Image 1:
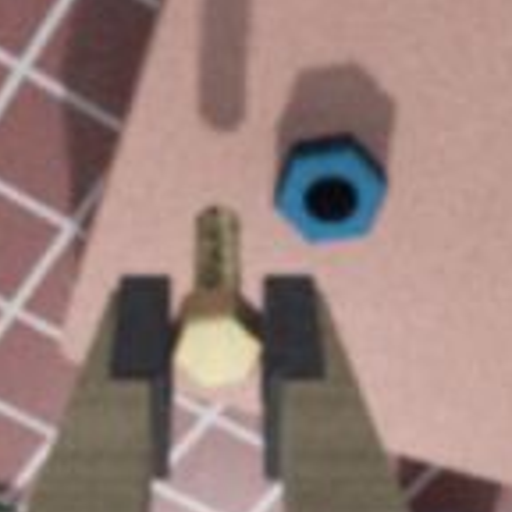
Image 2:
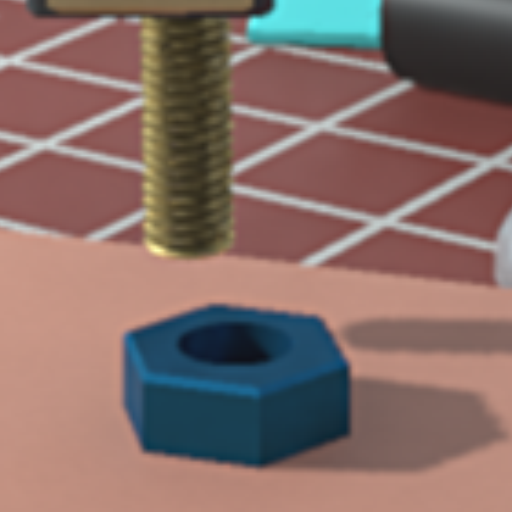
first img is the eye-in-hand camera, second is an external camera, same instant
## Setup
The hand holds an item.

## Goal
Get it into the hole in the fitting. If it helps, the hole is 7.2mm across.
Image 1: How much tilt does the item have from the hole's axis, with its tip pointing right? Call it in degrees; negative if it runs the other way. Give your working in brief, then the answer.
Tip at [217, 223]
20 mm back along its center line: [217, 317]
If it were straight, that would be at [209, 317]
The difference has a component of 7.7 px right
At about 8.89 px/mm, that's 7.7 / 8.89 = 0.9 mm
Its back end leans asin(0.9 / 20) = 3° that way, so its tip points left
=> -3

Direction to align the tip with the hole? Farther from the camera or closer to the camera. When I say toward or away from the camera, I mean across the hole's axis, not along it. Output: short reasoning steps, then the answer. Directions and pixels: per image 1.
Image 1: tip at [217, 223], hole at [331, 200]
Image 2: tip at [189, 243], hole at [234, 343]
Let g be the gap along the axis, d the offset away from image 1's camera, and s the offset to the right in image 1
s ≈ -14.2 mm
In image 1 it looks 2.0 mm out along the axis: 0.51 g + 0.86 d + 0.07 s = 2.0
In image 2 it looks 6.5 mm out along the axis: 0.92 g - 0.38 s = 6.5
Solving: g = 1.2 mm, d = 2.8 mm
=> closer

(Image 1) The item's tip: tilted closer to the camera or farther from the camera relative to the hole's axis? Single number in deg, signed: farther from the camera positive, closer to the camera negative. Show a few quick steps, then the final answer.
Tip at [217, 223]
20 mm back along its center line: [217, 317]
If it were straight, that would be at [209, 317]
The difference has a component of 0.1 px farther from the camera
At about 7.22 px/mm, that's 0.1 / 7.22 = 0.0 mm
Its back end leans asin(0.0 / 20) = 0° that way
=> 0

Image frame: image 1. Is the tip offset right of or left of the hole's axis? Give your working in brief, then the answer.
Tip at [217, 223], hole at [331, 200]
Gap along the axis ≈ 1.1 mm
Pushed straight in, it lands at [217, 219]
Its miss has a component of 113.5 px left
Scale that way ≈ 8.0 px/mm
Offset = 113.5 / 8.0 = 14.2 mm
=> left
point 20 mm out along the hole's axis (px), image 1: [336, 291]
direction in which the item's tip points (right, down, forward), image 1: [0.00, -0.56, 0.83]
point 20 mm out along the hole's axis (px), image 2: [231, 31]
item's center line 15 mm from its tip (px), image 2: [186, 26]
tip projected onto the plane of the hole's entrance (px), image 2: [189, 260]

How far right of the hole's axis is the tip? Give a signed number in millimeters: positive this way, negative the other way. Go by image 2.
-2.8

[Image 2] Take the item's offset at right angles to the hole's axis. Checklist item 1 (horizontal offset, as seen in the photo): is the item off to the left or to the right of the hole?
Left
